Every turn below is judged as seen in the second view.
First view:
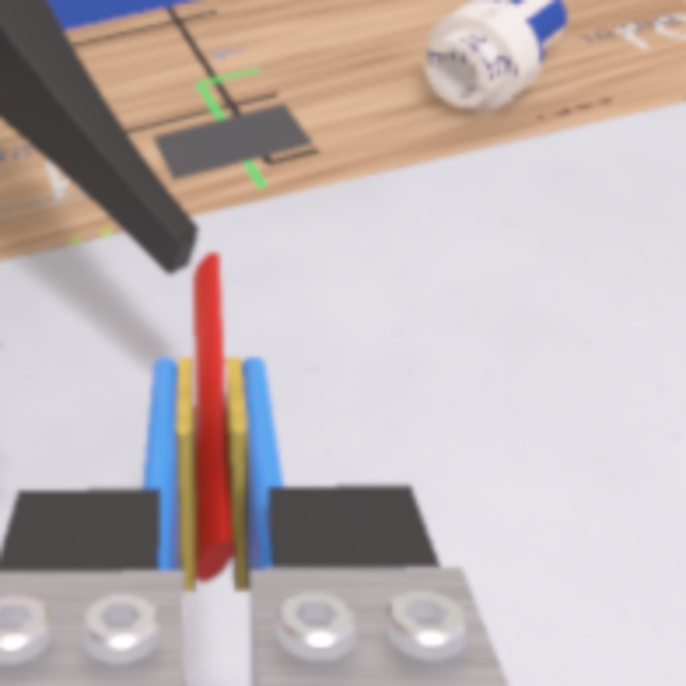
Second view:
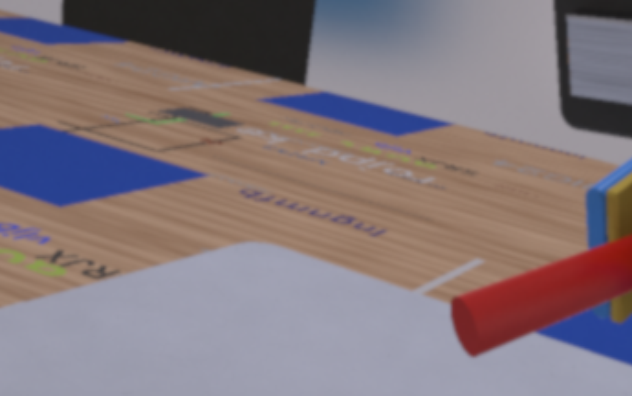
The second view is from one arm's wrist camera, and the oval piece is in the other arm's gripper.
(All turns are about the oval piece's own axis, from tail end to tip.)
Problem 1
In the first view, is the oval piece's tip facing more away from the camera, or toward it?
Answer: Away
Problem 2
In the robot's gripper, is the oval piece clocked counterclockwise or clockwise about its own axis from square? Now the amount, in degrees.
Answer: Counterclockwise, 28 deg
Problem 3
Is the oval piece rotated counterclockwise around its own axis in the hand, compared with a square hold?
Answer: Yes
